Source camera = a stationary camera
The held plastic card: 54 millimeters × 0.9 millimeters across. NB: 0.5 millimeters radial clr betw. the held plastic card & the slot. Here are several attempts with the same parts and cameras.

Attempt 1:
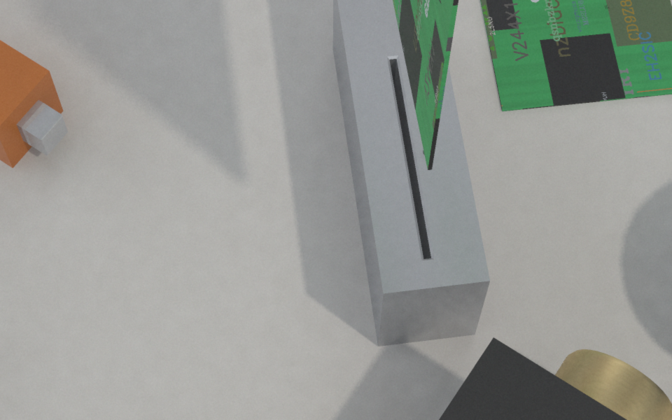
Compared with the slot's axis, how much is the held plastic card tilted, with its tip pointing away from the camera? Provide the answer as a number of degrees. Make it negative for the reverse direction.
-1
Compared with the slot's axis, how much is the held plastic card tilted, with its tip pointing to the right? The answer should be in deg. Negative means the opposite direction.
0
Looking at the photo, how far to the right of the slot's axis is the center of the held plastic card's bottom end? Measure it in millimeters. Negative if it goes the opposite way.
-3
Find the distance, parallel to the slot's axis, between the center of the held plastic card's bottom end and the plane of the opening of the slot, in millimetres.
43 mm

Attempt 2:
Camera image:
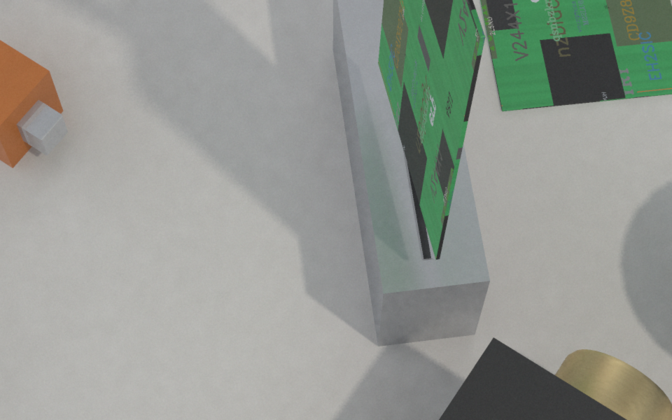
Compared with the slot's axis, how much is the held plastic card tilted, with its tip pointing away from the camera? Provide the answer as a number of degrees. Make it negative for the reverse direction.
-3
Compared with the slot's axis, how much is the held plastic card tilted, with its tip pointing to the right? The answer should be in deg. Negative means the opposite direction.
-1
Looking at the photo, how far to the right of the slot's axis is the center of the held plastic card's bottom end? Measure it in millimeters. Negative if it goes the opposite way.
0
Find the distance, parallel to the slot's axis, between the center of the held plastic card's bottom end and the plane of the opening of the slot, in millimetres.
11 mm

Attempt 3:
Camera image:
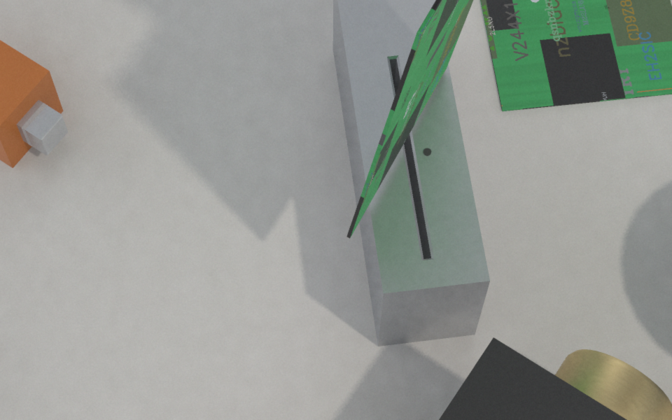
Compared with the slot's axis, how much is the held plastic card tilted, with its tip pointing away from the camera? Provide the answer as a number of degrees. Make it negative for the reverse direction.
-2
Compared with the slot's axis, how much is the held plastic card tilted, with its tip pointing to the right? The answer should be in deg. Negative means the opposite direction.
-7
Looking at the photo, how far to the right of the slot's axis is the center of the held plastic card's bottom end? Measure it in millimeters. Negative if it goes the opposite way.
-3
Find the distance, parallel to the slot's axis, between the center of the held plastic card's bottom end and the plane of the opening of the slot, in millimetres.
3 mm

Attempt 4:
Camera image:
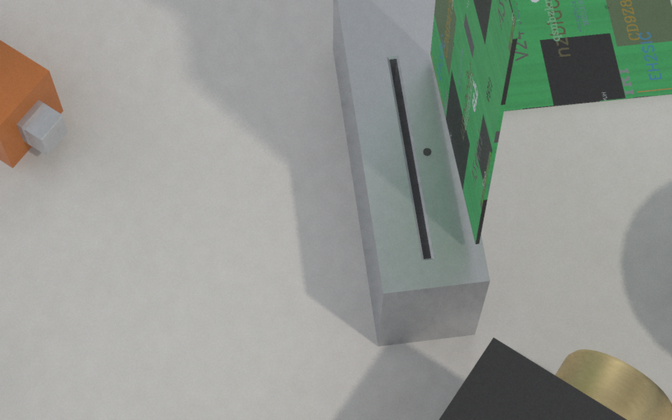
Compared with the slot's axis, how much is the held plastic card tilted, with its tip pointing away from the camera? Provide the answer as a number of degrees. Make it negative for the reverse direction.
-3
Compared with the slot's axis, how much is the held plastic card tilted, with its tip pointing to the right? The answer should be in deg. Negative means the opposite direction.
1
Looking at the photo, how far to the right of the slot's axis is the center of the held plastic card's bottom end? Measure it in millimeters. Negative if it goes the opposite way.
10
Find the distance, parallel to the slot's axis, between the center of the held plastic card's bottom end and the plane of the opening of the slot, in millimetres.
4 mm

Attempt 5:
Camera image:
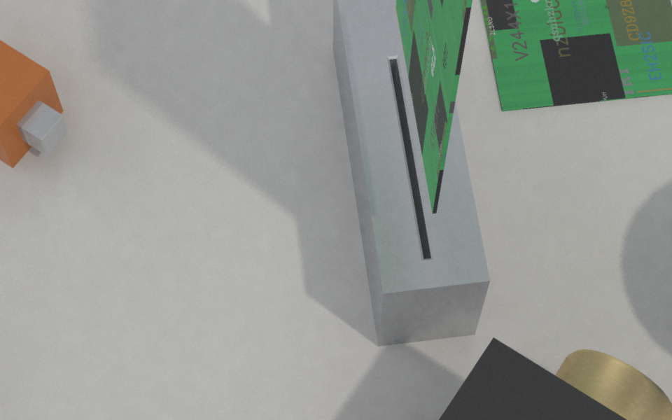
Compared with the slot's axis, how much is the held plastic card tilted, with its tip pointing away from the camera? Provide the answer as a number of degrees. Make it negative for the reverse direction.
0
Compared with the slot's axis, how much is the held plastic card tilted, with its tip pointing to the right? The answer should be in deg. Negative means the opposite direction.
0
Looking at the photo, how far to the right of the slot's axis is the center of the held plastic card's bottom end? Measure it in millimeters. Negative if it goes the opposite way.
0
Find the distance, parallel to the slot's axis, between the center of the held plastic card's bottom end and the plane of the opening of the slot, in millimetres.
23 mm

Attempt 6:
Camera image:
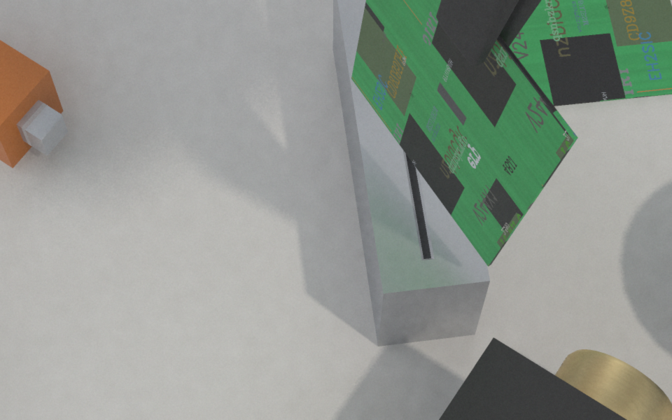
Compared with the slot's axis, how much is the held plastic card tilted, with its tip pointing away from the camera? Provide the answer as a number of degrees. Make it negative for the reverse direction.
8
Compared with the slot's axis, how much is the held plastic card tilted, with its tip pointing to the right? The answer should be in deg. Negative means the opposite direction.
-4
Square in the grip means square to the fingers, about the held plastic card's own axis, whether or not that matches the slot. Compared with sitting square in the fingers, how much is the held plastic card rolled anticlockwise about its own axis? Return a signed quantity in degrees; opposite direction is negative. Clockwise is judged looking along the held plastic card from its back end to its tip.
1
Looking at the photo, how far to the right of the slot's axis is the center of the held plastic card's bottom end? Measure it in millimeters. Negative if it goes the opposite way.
3
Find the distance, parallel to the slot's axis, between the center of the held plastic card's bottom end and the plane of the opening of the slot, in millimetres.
15 mm
